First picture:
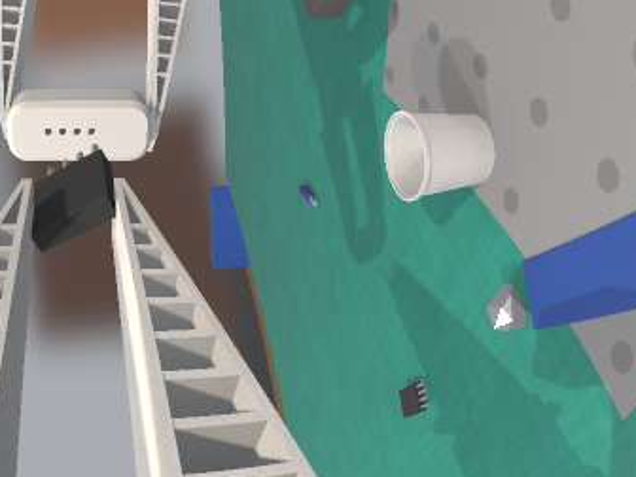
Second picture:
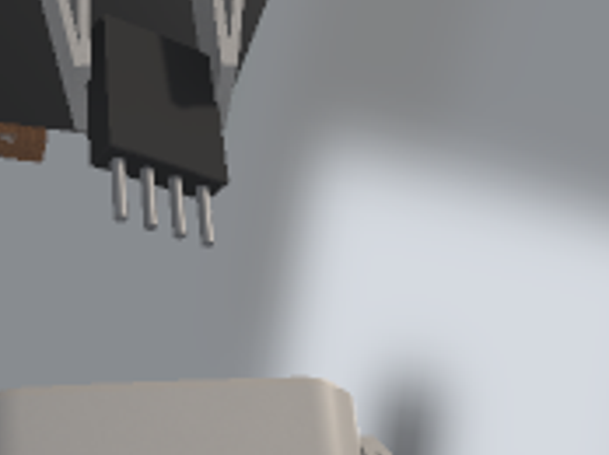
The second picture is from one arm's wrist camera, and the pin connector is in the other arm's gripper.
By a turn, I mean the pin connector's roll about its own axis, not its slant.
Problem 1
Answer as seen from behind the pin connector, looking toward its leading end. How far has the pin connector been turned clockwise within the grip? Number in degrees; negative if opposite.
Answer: -30

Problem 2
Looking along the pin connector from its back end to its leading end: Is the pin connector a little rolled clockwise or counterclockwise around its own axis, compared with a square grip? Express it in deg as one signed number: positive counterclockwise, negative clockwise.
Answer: +30

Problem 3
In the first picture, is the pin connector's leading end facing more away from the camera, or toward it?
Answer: away
